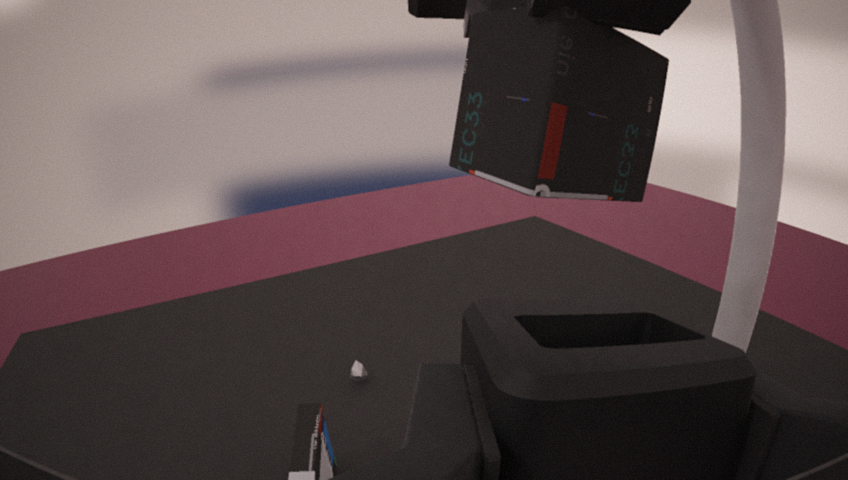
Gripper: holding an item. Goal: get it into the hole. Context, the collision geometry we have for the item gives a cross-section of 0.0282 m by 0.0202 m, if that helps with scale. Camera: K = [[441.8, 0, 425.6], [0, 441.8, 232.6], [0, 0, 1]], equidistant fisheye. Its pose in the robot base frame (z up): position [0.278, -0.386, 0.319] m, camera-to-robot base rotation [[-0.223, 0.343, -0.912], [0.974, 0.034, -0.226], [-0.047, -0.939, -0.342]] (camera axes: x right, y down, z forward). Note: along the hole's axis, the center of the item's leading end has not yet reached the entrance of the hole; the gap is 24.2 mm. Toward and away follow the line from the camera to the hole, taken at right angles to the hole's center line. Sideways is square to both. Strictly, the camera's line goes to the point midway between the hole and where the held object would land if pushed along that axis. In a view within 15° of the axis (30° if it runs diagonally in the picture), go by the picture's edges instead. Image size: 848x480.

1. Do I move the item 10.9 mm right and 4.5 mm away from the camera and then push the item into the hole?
Not yet. Swing the item's tail end 11.6° left and 11.0° away from the camera, pivoting on its leading end. Turn it 30.8° clockwise, as seen from its tail end. Then make that move, and push it straight in.
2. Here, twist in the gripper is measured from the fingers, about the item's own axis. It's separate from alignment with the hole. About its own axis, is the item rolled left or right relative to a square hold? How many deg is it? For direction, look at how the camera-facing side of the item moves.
right, 33.8°
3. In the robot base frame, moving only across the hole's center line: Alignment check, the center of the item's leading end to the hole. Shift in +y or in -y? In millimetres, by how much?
+y, 11.4 mm
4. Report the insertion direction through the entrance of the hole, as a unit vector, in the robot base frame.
[0.31, 0.00, -0.95]
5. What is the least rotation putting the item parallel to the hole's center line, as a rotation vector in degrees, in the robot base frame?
[10, -12, 3]
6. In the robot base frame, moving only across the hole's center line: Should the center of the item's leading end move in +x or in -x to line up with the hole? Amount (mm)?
-x, 2.9 mm
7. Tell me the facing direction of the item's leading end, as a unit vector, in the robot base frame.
[0.10, -0.18, -0.98]
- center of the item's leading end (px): (550, 183)
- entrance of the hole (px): (607, 327)
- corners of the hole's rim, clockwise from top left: (511, 315), (649, 312), (710, 338), (543, 349)
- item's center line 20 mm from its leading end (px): (572, 62)
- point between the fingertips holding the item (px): (567, 76)
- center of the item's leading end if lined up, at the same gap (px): (614, 187)
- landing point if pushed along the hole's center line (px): (543, 329)
